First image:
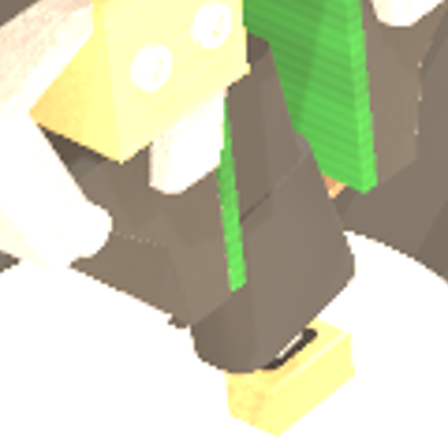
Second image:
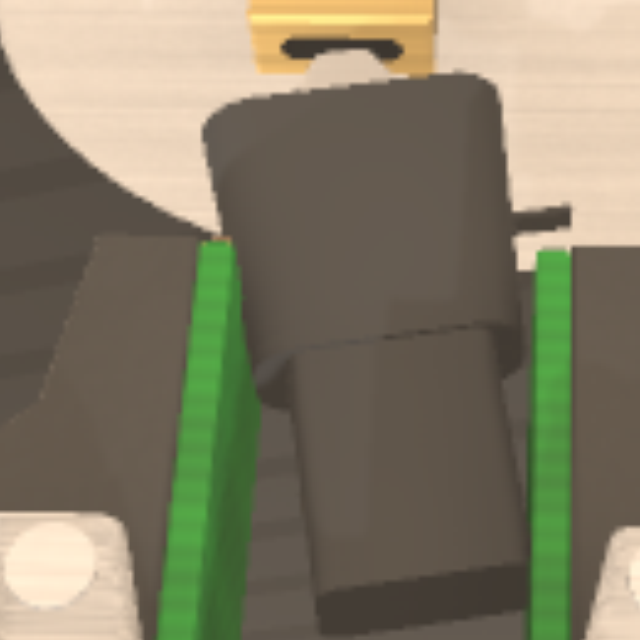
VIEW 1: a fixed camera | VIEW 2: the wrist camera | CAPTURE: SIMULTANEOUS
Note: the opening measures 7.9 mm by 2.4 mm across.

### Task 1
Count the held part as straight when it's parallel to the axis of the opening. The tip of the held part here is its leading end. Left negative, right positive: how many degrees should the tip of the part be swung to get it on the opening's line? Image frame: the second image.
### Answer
10°

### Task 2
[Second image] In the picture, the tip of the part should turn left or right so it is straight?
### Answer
right

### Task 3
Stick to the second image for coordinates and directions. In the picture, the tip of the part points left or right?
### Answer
left
